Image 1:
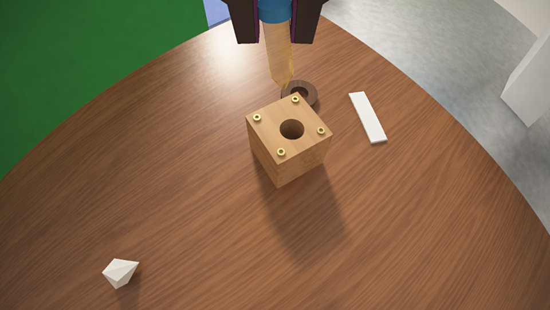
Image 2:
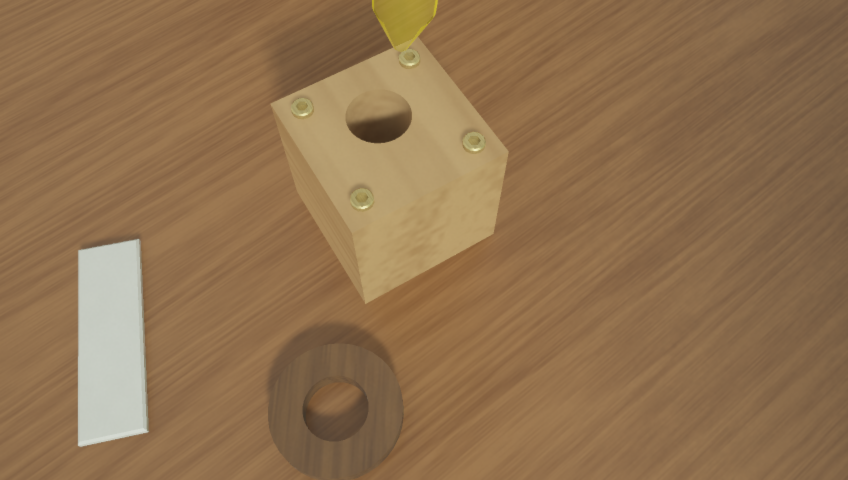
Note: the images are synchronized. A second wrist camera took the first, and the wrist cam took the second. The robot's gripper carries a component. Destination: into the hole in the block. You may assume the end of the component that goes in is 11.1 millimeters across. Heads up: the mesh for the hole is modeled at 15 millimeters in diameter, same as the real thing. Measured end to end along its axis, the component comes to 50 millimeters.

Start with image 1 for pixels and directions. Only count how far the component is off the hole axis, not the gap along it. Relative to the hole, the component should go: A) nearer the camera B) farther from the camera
A

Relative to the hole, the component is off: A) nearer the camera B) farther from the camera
B

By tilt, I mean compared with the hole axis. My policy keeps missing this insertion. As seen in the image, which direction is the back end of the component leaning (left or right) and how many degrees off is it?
Left, 5 degrees

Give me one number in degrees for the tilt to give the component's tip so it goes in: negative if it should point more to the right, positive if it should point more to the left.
+5°

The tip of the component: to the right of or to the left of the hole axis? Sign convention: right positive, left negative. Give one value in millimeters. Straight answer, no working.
-6.4

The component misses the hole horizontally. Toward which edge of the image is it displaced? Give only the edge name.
left

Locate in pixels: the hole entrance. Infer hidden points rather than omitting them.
[292, 129]

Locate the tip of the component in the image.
[283, 87]

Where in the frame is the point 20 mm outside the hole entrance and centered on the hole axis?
[294, 108]

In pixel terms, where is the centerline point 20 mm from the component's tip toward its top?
[280, 58]

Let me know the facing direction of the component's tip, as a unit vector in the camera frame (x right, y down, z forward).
[0.09, 0.46, 0.88]

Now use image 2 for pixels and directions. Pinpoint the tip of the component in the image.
[400, 45]

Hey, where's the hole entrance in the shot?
[378, 115]

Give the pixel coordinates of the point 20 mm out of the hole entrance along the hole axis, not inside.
[373, 54]

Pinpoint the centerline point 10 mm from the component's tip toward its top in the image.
[404, 5]

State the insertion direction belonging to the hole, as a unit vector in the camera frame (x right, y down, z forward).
[0.00, 0.46, 0.89]

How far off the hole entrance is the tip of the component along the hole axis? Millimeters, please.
29.5 mm

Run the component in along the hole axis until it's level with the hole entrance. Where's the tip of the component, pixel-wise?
[404, 139]

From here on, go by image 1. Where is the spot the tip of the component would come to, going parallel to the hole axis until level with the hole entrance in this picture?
[282, 120]
